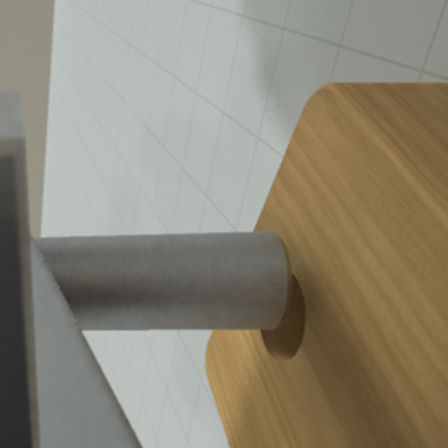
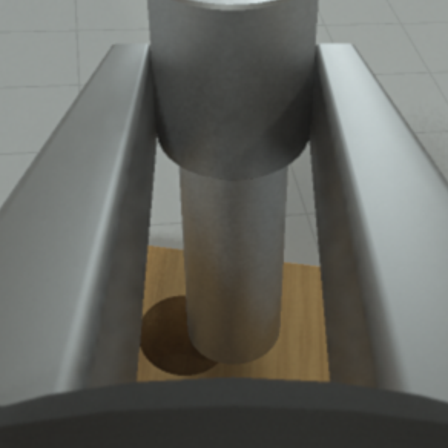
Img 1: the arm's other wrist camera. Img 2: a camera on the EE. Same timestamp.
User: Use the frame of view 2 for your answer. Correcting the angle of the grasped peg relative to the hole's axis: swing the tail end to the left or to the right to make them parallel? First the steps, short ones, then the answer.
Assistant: Tip at (234, 328)
50 mm back along its center line: (233, 109)
If it were straight, that would be at (267, 129)
The difference has a component of 36.5 px to the left
At about 6.84 px/mm, that's 36.5 / 6.84 = 5.3 mm
Its tail end leans asin(5.3 / 50) = 6° that way, so its tip points to the right
=> right

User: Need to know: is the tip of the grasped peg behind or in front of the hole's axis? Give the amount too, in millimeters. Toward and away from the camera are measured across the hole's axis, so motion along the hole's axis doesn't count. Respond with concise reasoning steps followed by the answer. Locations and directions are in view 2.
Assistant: View 2: tip at (234, 328), hole at (184, 333)
View 1: tip at (276, 280), hole at (280, 314)
Let g be the gap along the axis, d the offset away from view 2's camera, and s the offset to the right in view 2
s ≈ 9.1 mm
In view 2 it looks 1.6 mm out along the axis: 0.55 g + 0.83 d - 0.05 s = 1.6
In view 1 it looks 0.6 mm out along the axis: 0.9 g + 0.3 d - 0.33 s = 0.6
Solving: g = 4.1 mm, d = -0.2 mm
=> in front, 0.2 mm

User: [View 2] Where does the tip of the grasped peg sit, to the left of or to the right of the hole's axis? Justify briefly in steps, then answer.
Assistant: Tip at (234, 328), hole at (184, 333)
Gap along the axis ≈ 4.1 mm
Pushed straight in, it lands at (231, 341)
Its miss has a component of 48.2 px to the right
Scale that way ≈ 5.3 px/mm
Offset = 48.2 / 5.3 = 9.1 mm
=> right
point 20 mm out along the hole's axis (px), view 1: (171, 314)
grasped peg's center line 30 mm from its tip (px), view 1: (100, 283)
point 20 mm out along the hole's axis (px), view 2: (190, 267)
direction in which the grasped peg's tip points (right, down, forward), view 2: [0.00, 0.82, 0.57]
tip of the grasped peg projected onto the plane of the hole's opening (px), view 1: (299, 280)
